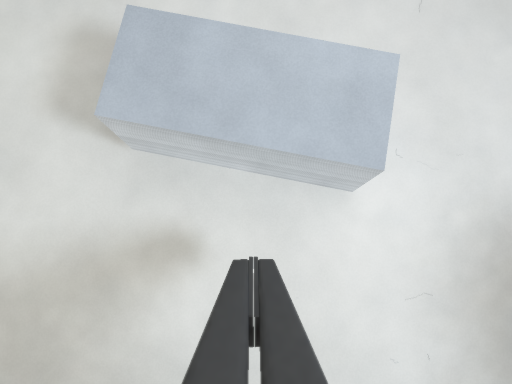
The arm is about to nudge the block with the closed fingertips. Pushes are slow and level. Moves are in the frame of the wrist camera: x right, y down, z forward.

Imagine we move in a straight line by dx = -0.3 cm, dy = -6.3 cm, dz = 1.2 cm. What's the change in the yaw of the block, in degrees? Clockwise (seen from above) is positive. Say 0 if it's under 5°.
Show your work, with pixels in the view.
The push goes from (253, 270) to (247, 107).
In the view, it goes mostly up.
The center of mass is at (250, 107). Projected to the push's height, it's at (250, 97).
The push's line passes through the center of mass.
Pushing up, through the center of mass, slides it with almost no turn.
Answer: 0

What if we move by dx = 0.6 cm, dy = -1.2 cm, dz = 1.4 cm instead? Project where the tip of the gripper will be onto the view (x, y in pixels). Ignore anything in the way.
(267, 235)

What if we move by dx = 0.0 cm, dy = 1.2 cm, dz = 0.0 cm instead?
(253, 302)

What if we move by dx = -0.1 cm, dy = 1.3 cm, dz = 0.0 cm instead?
(250, 306)
